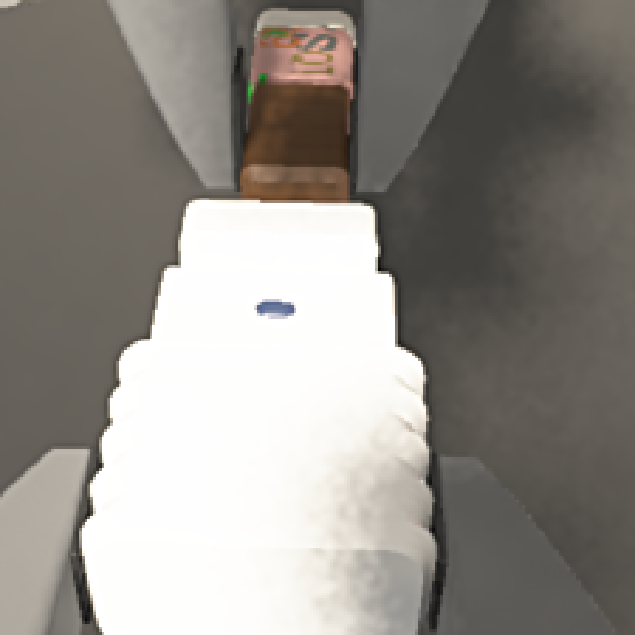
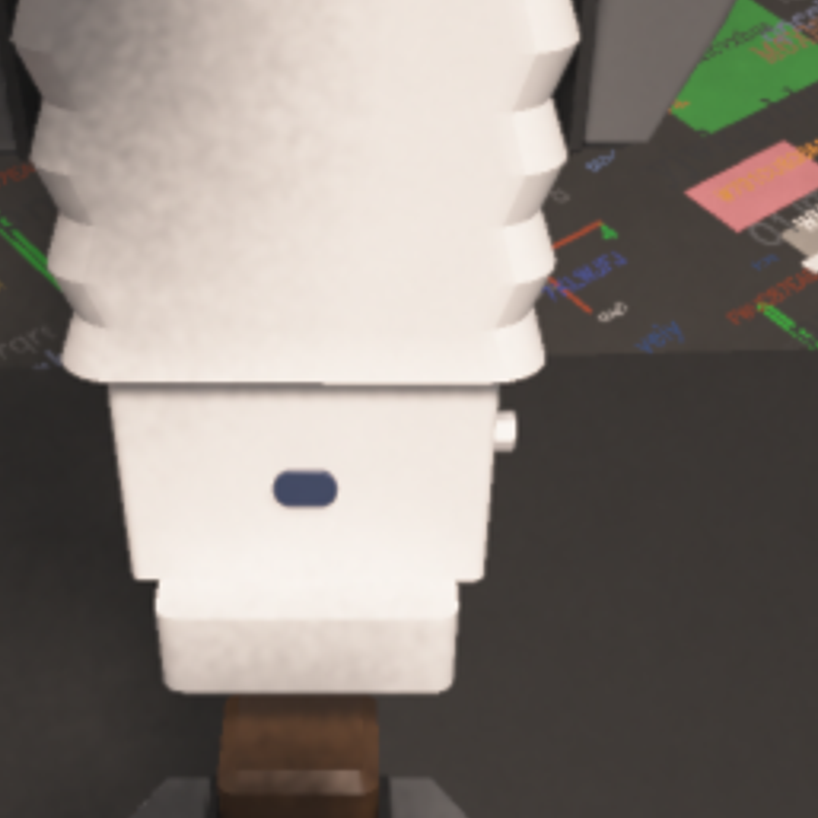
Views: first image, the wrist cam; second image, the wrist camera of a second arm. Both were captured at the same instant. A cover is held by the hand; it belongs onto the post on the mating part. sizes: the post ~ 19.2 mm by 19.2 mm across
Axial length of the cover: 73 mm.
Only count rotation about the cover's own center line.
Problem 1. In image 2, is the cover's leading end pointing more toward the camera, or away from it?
Away
